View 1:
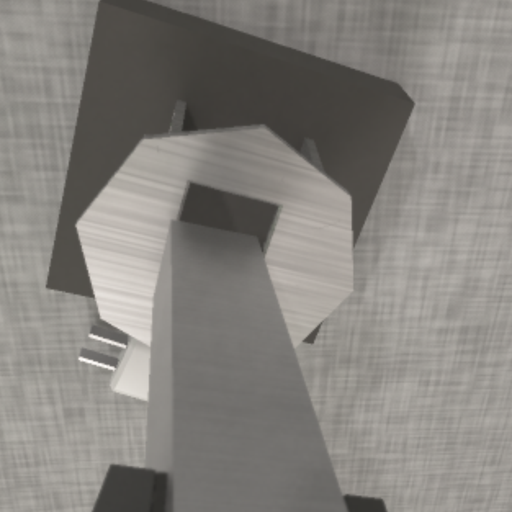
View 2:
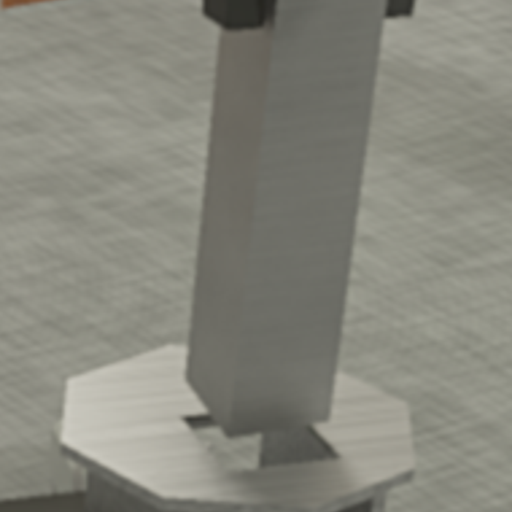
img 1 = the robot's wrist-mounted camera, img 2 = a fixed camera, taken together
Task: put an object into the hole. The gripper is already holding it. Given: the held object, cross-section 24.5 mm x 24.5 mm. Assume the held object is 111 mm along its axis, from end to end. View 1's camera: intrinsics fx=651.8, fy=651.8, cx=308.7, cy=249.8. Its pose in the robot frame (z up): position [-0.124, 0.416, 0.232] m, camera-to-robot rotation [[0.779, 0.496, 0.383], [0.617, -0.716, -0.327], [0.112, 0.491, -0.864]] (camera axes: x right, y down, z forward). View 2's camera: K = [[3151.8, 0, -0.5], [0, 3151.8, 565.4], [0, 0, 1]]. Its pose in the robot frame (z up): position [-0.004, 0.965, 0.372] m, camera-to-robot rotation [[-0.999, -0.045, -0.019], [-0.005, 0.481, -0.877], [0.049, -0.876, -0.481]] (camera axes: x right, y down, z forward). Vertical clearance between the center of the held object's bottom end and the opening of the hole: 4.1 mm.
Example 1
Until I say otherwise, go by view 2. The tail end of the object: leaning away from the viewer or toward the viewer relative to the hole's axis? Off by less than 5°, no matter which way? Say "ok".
toward

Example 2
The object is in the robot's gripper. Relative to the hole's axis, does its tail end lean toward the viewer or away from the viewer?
toward

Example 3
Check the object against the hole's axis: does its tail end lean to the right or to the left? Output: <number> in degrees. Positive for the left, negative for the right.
-1

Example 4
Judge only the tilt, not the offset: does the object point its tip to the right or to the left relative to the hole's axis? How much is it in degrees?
left, 1°

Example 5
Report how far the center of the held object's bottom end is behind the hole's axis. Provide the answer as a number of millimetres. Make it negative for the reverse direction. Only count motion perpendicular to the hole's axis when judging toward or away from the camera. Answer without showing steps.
10

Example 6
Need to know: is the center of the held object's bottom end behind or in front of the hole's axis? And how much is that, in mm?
behind, 10 mm
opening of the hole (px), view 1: (223,234)
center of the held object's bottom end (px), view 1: (204,267)
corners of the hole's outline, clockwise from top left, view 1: (189,183), (279,207), (253,281), (168,261)
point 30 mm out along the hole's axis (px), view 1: (222,292)
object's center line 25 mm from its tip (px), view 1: (209,308)
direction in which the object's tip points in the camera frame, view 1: [-0.19, -0.39, 0.90]
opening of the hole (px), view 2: (260,437)
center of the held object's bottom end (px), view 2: (256,400)
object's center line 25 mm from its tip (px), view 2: (267,305)
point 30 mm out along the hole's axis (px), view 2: (272,312)
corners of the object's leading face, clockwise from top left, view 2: (184,379), (283,363), (329,422), (227,439)
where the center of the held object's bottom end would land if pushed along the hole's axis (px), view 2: (254,417)
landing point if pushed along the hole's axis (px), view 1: (205,260)

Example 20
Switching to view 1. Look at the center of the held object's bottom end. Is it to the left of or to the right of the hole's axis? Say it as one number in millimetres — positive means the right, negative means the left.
-5

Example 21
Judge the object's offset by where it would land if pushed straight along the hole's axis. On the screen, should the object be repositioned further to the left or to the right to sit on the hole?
It should be repositioned further to the right.
